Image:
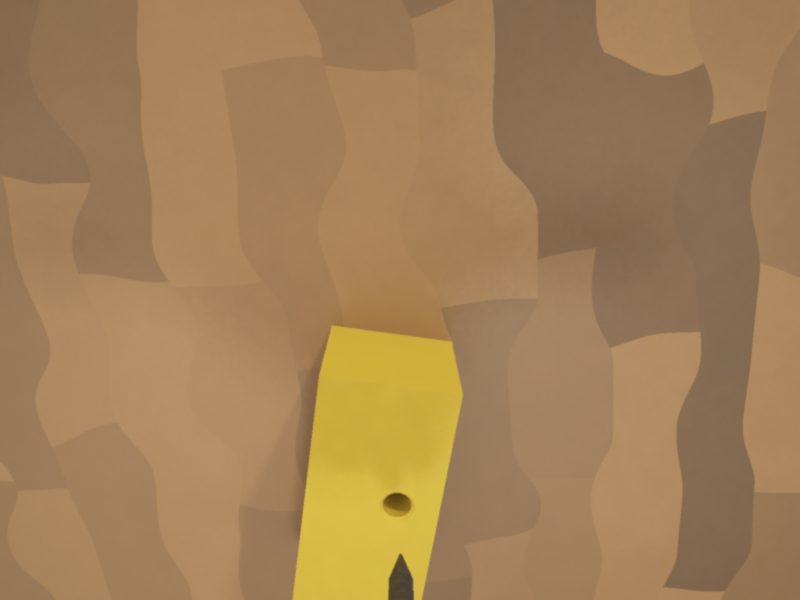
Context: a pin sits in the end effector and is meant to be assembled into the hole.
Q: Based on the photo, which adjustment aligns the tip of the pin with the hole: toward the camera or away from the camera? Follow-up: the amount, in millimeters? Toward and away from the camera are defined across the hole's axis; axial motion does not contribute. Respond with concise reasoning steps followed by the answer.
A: Leading end at (400,555), hole at (397,507)
Gap along the axis ≈ 15.4 mm
Pushed straight in, it lands at (400,507)
Its miss has a component of 0.1 px away from the camera
Scale that way ≈ 3.79 px/mm
Offset = 0.1 / 3.79 = 0.0 mm
Answer: 0.0 mm
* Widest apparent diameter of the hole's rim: 29 px
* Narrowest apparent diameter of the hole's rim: 24 px
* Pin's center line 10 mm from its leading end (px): (400,592)
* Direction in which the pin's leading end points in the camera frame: [0.00, -0.34, 0.94]
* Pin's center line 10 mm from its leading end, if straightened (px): (401,592)
